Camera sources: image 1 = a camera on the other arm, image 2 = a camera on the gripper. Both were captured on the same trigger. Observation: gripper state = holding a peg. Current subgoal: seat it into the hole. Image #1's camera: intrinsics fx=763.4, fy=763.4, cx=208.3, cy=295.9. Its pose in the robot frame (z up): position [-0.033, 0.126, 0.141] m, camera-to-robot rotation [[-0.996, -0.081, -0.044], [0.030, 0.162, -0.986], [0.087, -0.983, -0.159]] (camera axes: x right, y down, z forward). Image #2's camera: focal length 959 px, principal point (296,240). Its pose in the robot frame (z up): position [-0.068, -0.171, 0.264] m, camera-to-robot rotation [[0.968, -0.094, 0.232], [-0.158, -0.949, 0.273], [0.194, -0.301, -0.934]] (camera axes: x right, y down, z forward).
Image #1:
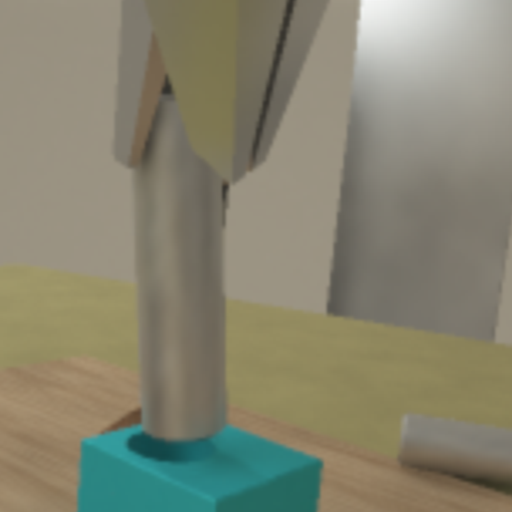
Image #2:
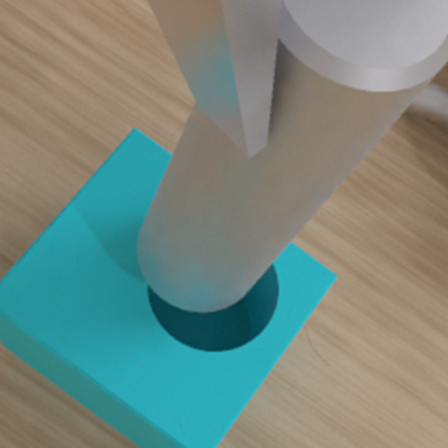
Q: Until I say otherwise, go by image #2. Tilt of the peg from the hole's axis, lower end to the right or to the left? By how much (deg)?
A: Left, 5 degrees
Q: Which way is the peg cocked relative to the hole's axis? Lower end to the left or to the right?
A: Left
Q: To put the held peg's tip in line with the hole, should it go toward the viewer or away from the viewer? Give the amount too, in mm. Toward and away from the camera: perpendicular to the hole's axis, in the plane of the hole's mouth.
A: Toward, 3 mm
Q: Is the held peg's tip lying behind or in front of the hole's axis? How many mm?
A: Behind, 3 mm
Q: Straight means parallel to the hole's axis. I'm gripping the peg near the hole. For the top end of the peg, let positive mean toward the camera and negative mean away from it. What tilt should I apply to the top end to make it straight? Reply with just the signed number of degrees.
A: 4
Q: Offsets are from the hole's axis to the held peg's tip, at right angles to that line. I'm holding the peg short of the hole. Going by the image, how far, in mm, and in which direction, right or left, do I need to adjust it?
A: 6 mm, right
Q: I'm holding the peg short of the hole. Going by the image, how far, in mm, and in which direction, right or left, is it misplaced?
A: 6 mm, left
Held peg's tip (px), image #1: (184,429)
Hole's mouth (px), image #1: (171,445)
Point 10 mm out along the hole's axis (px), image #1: (173,416)
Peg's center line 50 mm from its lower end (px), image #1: (180,278)
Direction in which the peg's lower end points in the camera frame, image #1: [0.02, 0.98, 0.19]
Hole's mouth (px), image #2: (213,286)
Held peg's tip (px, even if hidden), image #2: (197,254)
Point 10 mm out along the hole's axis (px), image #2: (219,275)
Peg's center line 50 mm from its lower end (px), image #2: (255,163)
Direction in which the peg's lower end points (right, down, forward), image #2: [-0.29, 0.34, 0.89]
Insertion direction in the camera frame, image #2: [-0.19, 0.30, 0.93]
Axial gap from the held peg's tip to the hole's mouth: 8 mm
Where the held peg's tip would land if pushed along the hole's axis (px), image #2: (194,264)
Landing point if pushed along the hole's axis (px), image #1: (182,452)
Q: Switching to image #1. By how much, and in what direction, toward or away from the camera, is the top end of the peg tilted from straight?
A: 2° toward the camera
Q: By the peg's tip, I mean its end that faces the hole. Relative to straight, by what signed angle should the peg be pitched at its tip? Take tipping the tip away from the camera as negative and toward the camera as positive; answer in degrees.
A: +2°
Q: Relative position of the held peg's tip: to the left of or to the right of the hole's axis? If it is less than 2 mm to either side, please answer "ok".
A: Right
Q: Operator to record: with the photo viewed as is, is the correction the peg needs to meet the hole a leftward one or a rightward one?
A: Leftward
